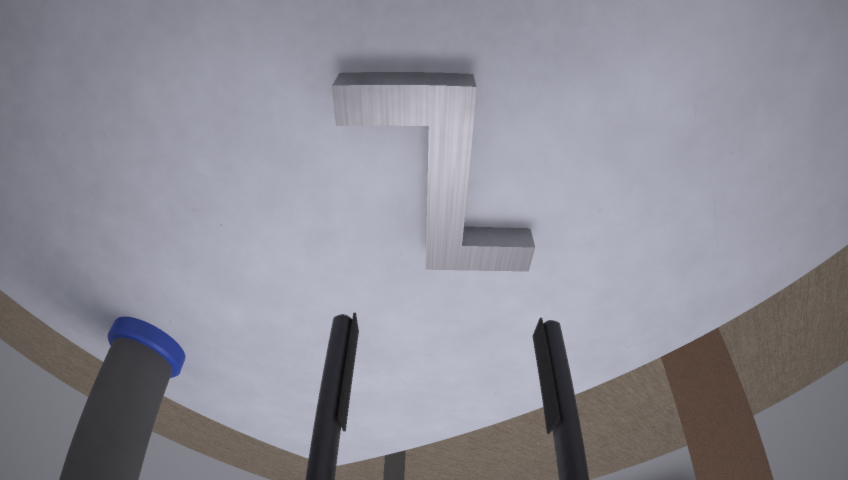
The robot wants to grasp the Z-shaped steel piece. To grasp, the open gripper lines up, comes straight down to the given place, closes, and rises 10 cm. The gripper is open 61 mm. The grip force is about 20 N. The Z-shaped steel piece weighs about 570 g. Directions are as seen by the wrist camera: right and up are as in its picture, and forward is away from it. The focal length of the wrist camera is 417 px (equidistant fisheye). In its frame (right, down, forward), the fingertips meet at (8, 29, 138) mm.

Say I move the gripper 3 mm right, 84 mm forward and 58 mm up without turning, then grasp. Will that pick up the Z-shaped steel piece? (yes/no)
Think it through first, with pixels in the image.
Open fingertips: (387, 183) and (500, 187)
Their height above the table: 9 mm
Way in: clear.
The fingers overlap it by 8 mm from their tips.
Width at the pads: 20 mm
Once gripped, the pads press on it head-on.
Weight: about 570 g
Center of mass: (446, 182), 1 mm horizontally from the middle of where it's gripped
The pads can hold that.
Answer: yes

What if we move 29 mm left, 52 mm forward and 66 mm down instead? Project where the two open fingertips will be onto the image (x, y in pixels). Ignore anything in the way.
(320, 428) and (442, 435)

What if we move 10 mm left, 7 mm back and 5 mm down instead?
(323, 339) and (509, 346)
